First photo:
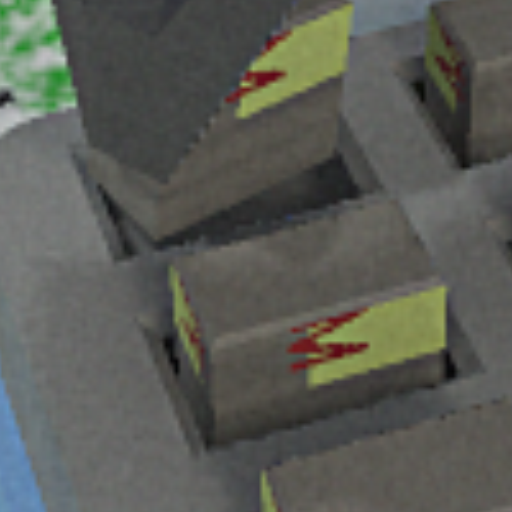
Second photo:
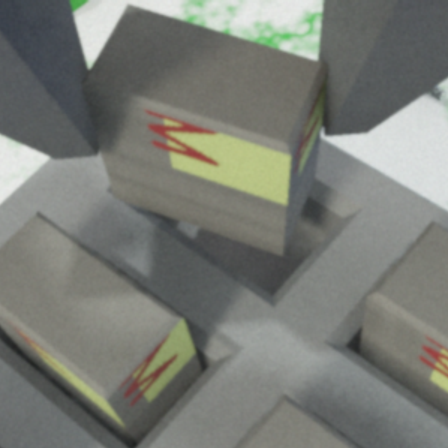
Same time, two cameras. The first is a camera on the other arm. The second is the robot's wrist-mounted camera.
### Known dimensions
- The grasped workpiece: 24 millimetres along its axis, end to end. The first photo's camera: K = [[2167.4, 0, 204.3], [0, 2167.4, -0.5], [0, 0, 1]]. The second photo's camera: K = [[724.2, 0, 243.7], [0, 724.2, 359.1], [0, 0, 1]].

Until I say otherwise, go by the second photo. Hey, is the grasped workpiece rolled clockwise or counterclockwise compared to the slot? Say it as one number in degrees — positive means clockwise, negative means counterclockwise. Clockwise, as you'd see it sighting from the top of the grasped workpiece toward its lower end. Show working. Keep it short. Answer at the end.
Across its lower end, its midline runs from [140, 166] to [293, 217]
Matched to the slot, that would run from [154, 147] to [280, 238]
So it's rolled about 18° counterclockwise
Answer: -18

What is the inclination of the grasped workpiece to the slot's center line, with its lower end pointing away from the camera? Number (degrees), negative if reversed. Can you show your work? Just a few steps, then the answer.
Lower end at [215, 191]
20 mm back along its center line: [207, 97]
If it were straight, that would be at [194, 88]
The difference has a component of 10.1 px toward the camera
At about 6.42 px/mm, that's 10.1 / 6.42 = 1.6 mm
Its top leans asin(1.6 / 20) = 5° that way, so its lower end points away from the camera
Answer: 5

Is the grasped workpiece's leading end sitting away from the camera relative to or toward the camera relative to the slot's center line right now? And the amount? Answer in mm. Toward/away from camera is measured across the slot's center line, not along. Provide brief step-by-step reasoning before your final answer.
The second photo: lower end at [215, 191], slot at [231, 198]
The first photo: lower end at [211, 169], slot at [223, 167]
Let g be the gap along the axis, d the offset away from the second photo's camera, and s the offset to the right in the second photo
s ≈ -2.1 mm
In the second photo it looks 1.3 mm out along the axis: 0.6 g + 0.8 d + 0.01 s = 1.3
In the first photo it looks -1.4 mm across the axis (right is positive): -0.91 d + 0.41 s = -1.4
Solving: g = 1.4 mm, d = 0.6 mm
Answer: away, 0.6 mm

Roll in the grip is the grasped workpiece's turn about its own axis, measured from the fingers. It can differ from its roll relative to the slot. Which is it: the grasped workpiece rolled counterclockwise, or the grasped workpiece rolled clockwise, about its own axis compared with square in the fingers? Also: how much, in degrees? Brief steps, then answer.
Across its lower end, its midline runs from [140, 166] to [293, 217]
Square in the fingers, that would run from [133, 198] to [297, 184]
So it's rolled about 27° clockwise
Answer: clockwise, 27 degrees
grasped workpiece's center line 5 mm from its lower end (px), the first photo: [214, 137]
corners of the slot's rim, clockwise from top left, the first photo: [87, 152], [313, 94], [362, 183], [126, 246]
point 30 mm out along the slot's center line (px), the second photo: [202, 29]
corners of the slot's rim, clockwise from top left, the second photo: [124, 187], [195, 118], [343, 209], [272, 289]
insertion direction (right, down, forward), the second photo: [0.09, 0.40, 0.91]
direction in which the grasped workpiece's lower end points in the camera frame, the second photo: [0.01, 0.34, 0.94]
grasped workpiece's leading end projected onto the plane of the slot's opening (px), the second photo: [216, 198]
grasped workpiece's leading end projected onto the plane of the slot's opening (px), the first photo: [212, 178]
